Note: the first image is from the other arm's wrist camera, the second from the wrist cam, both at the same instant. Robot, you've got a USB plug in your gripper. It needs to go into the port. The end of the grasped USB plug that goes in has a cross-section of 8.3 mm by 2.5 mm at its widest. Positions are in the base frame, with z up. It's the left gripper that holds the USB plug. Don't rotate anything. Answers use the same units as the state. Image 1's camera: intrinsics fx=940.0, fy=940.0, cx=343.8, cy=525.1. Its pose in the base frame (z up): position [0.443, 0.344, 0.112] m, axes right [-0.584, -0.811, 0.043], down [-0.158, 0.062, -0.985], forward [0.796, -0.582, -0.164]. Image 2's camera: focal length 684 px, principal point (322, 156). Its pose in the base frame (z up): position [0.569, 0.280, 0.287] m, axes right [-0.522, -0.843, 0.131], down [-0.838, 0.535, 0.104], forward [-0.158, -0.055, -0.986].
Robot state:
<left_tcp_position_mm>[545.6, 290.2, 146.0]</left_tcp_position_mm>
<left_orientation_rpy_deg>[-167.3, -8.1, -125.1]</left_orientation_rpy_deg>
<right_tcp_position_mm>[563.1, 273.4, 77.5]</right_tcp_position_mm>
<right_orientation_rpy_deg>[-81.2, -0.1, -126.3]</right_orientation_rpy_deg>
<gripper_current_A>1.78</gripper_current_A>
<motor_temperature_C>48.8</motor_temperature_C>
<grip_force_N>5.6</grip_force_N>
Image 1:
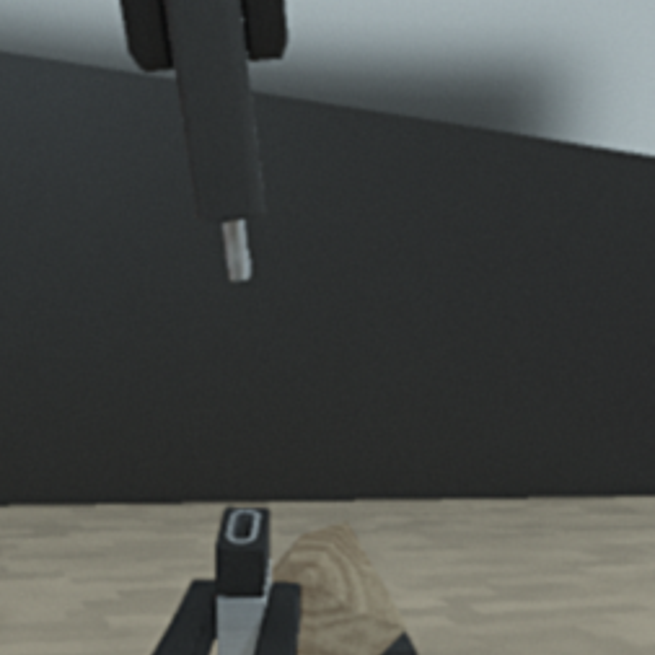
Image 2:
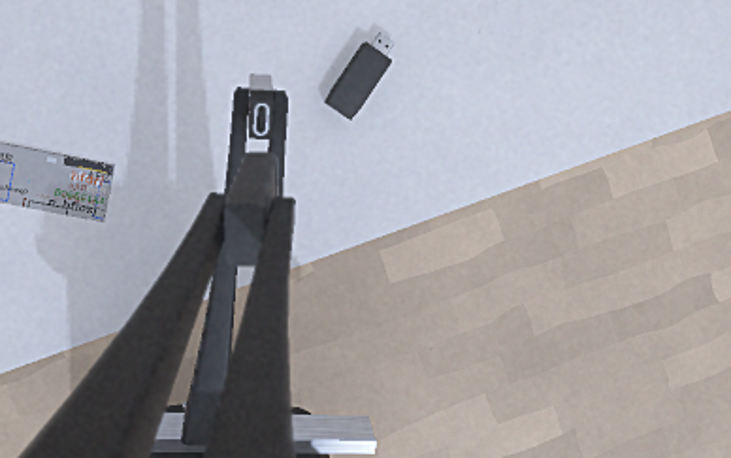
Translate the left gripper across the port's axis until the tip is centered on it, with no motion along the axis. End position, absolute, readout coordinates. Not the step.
[545.6, 290.2, 146.0]
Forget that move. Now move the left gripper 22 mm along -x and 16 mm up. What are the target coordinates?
[523.6, 290.2, 162.0]
